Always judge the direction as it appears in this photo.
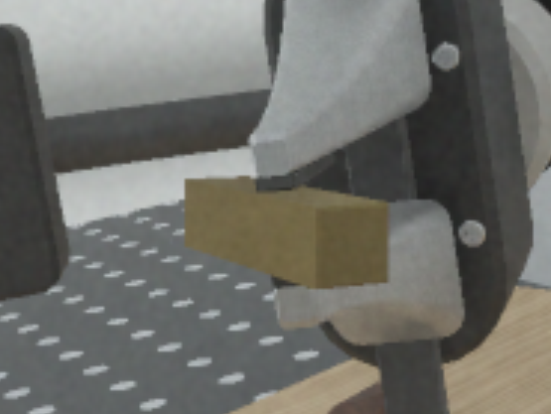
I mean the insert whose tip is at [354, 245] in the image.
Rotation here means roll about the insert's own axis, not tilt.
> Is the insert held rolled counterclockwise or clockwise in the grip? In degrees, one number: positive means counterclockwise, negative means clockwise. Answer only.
-10
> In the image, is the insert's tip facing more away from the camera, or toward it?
toward
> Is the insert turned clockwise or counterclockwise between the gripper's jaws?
clockwise
